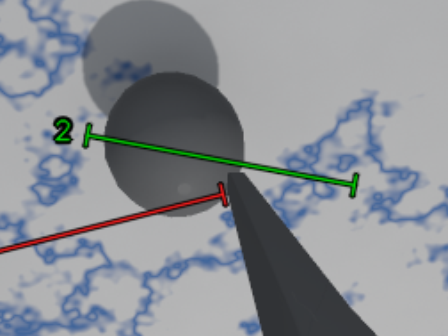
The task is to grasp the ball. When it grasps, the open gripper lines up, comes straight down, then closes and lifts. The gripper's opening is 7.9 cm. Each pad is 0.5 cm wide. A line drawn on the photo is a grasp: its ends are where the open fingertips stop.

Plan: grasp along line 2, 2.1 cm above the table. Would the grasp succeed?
Yes
